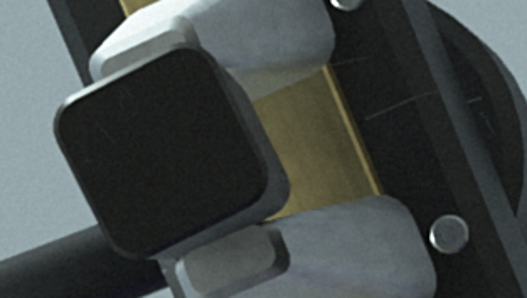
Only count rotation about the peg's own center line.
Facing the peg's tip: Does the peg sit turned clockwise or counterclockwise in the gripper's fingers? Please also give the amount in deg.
Counterclockwise, 4 degrees
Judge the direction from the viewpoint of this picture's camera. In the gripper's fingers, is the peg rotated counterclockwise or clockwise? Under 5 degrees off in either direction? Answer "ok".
ok
